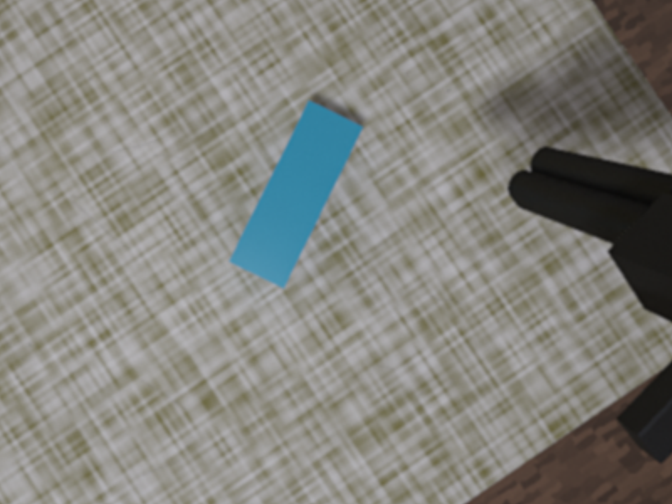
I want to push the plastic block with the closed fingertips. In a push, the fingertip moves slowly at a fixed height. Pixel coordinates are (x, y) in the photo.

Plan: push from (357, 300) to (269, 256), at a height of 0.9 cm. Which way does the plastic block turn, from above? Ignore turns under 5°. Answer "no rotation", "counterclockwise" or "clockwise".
clockwise

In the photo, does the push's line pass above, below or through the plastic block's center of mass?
Below it

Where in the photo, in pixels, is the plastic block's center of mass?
(295, 194)
